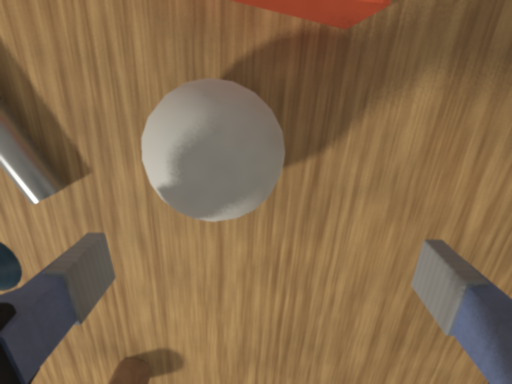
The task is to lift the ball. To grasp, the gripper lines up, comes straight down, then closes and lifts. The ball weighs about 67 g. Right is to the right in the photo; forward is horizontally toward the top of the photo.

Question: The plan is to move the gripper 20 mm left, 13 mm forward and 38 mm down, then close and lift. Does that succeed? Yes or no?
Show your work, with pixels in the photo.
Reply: Open fingertips: [105, 182] and [334, 186]
Their height above the table: 30 mm
Way in: clear.
The fingers overlap it by 29 mm from their tips.
Width at the pads: 57 mm
Once gripped, the pads press on it about 10° from head-on.
Weight: about 67 g
Center of mass: [215, 152], 15 mm horizontally from the middle of where it's gripped
The pads can hold that.
Answer: Yes
